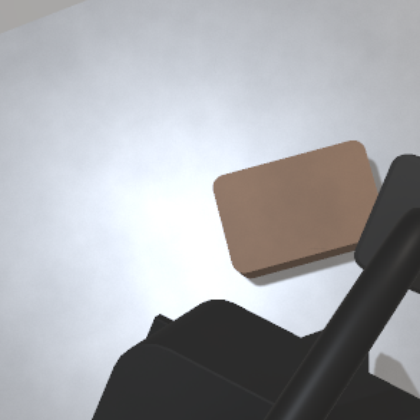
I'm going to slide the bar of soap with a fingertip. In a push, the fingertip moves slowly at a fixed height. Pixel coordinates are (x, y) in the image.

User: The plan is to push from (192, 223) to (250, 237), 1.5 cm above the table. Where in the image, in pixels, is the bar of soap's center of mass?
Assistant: (301, 210)

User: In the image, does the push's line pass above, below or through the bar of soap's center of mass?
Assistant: Below it

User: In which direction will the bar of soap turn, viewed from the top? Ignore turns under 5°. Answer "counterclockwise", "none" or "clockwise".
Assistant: counterclockwise
